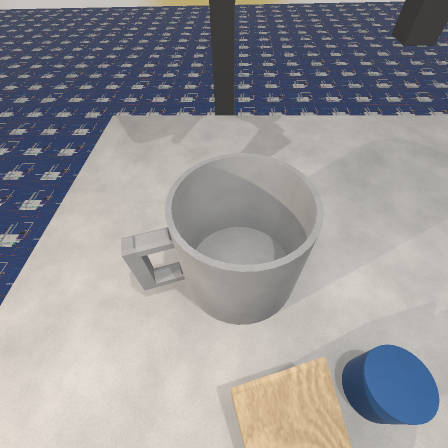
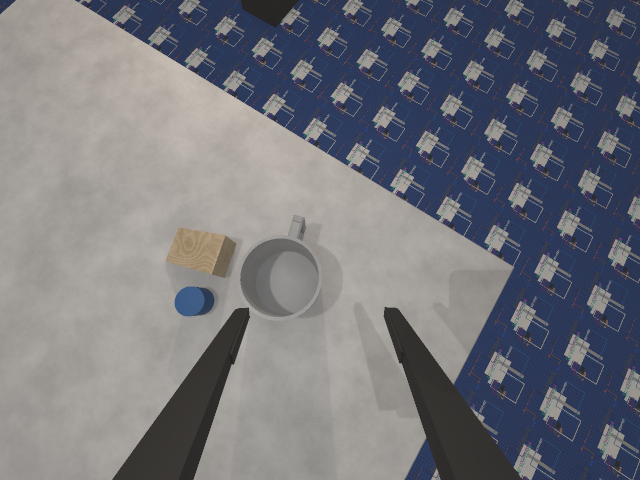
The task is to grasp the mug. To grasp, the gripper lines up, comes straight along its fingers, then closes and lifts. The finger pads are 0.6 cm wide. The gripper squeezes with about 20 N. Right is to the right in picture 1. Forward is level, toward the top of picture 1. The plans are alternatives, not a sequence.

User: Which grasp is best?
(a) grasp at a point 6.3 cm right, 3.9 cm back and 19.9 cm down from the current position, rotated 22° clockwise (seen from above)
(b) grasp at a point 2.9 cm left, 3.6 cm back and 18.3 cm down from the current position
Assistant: (b)

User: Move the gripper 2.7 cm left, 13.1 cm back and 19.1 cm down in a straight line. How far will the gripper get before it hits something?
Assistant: About 18.2 cm

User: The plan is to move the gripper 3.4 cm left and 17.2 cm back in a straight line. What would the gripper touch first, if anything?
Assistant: Nothing
